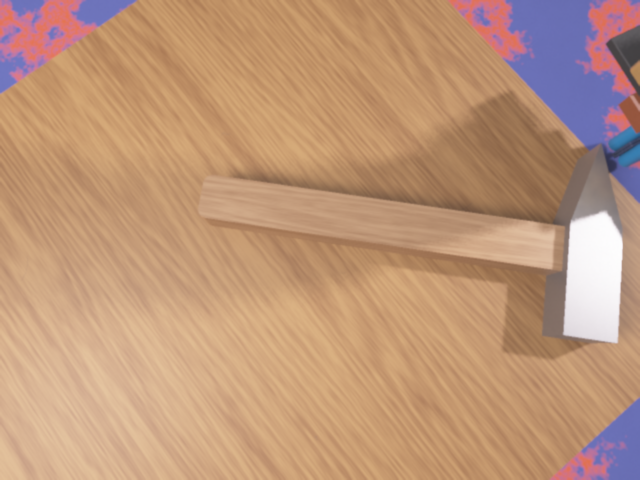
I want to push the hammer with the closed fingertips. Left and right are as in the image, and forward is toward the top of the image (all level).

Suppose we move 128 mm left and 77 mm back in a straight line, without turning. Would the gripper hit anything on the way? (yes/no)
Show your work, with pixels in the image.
Path of the gripper's tip: (625, 150) to (406, 282)
Height above the table: 11 mm to 11 mm
After 15 mm, a finger hits the hammer at (601, 148).
Answer: yes
